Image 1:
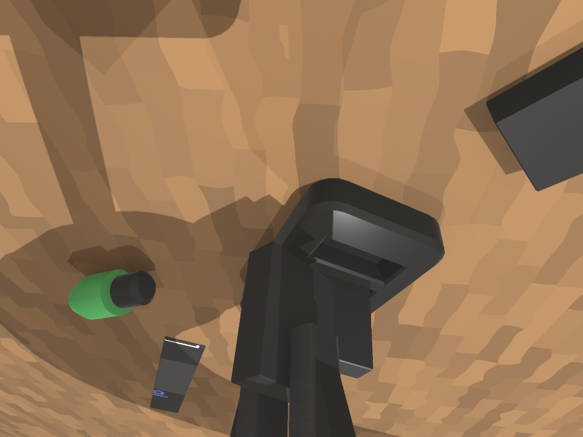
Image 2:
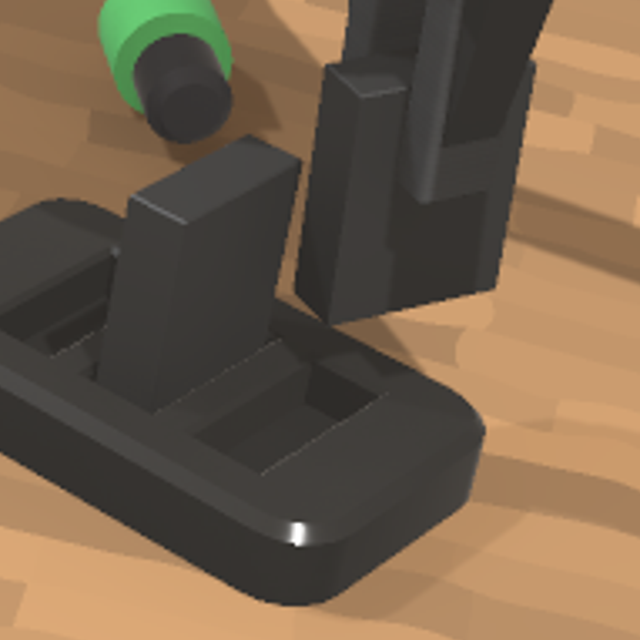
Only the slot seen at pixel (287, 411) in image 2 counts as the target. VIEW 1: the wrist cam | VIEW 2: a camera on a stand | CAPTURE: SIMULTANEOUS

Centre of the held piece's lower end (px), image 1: (292, 266)
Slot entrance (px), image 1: (356, 262)
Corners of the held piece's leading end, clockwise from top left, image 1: (249, 251), (273, 239), (332, 280), (309, 289)
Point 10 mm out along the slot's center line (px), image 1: (357, 290)
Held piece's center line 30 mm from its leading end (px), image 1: (286, 377)
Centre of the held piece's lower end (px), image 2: (394, 292)
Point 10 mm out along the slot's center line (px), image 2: (302, 344)
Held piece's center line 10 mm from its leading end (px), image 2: (405, 226)
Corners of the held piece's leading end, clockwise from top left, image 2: (292, 293), (459, 256), (495, 291), (326, 329)
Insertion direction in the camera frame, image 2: [-0.12, 0.84, 0.53]
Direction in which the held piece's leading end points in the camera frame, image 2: [-0.05, 0.83, 0.56]
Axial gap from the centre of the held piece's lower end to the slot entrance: 9 mm
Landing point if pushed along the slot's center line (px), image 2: (379, 353)
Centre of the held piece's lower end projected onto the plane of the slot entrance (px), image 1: (296, 240)
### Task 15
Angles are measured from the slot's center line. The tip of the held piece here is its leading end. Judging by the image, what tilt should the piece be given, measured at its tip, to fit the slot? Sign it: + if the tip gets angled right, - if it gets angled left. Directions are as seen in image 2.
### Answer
-3°
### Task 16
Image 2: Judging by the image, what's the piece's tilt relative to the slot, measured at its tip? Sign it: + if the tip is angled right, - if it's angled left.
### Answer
3°
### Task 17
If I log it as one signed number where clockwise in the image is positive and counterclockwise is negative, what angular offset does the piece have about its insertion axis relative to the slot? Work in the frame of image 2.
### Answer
25°
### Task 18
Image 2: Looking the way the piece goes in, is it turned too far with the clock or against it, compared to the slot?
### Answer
With it
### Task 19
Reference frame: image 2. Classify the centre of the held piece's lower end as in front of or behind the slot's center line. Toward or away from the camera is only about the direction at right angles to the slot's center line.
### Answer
Behind
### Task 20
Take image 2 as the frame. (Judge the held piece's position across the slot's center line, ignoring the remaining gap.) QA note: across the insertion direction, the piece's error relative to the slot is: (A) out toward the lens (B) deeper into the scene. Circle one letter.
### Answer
B
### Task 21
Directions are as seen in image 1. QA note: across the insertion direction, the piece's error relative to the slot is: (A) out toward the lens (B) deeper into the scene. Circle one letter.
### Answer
A
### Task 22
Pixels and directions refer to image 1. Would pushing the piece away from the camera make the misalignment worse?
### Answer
No
